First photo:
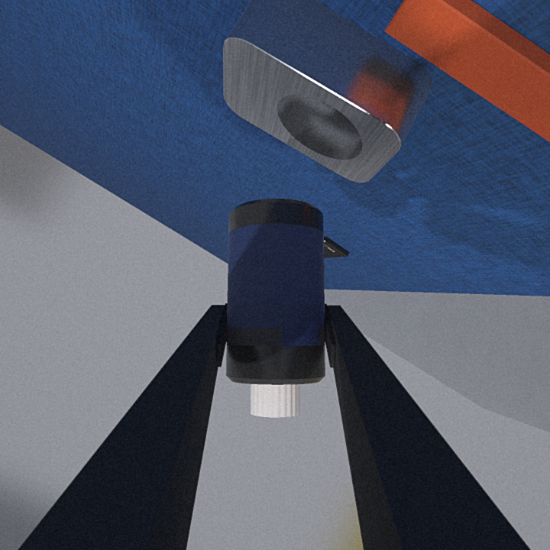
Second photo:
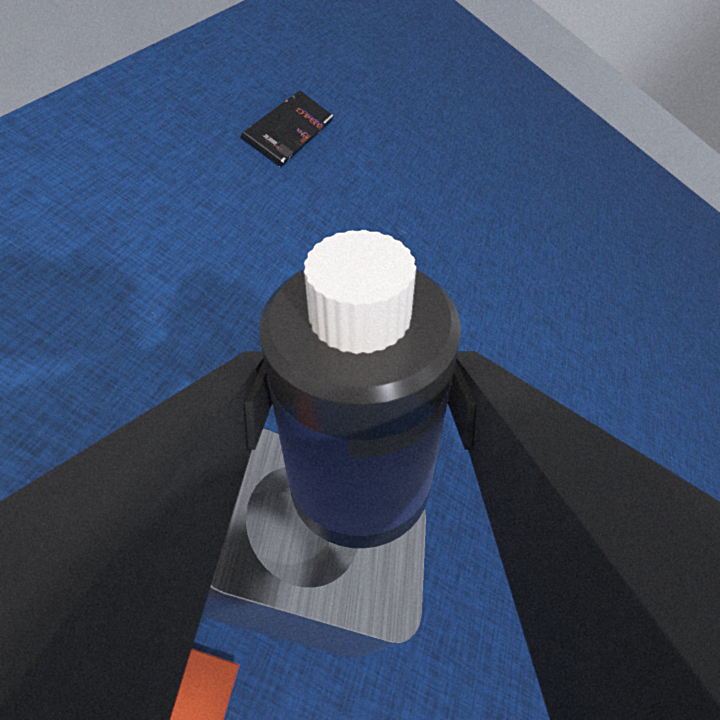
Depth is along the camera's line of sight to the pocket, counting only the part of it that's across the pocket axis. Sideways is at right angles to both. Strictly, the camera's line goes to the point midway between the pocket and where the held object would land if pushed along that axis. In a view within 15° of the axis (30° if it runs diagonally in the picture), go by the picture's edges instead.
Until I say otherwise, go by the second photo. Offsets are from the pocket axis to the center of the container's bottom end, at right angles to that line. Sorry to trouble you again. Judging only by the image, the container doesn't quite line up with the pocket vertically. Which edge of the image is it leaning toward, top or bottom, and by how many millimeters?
Bottom, 1 mm
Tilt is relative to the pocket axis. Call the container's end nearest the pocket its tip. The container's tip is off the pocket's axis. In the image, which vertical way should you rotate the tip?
Up
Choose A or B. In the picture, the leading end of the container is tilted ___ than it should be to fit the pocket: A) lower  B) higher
A
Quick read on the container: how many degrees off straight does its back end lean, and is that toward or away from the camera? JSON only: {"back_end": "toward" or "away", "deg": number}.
{"back_end": "toward", "deg": 19.6}
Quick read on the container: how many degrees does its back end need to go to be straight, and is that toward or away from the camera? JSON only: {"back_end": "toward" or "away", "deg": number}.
{"back_end": "away", "deg": 19.6}
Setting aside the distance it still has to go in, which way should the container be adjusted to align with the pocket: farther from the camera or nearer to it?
Farther
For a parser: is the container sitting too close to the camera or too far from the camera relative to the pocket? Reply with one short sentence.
It is too close to the camera.
